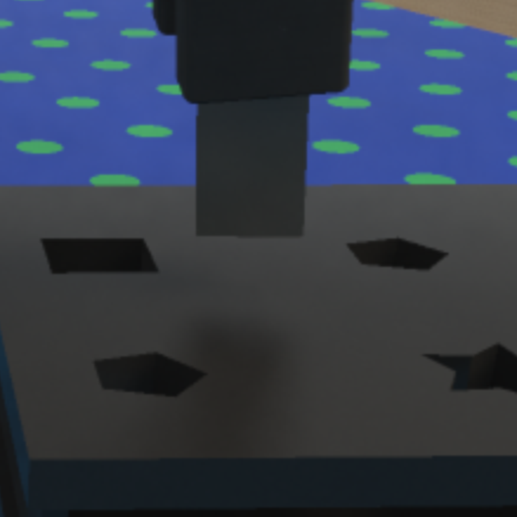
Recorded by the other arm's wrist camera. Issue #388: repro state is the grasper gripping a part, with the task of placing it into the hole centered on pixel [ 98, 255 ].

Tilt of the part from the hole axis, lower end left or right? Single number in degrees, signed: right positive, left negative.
4
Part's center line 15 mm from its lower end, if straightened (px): x=261, y=105
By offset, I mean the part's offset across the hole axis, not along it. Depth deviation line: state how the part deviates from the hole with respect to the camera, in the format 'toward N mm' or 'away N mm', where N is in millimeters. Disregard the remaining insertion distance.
toward 6.1 mm
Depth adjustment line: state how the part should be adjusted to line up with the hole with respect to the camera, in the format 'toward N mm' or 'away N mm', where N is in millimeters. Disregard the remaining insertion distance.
away 6.1 mm
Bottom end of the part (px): x=250, y=215
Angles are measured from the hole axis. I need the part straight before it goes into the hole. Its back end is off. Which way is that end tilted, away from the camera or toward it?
Toward the camera.
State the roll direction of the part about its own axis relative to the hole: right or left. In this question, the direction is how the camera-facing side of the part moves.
Left
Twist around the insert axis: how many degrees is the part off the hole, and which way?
13°, clockwise
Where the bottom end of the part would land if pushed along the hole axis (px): x=244, y=278
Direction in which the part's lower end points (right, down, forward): [0.09, 0.83, 0.54]
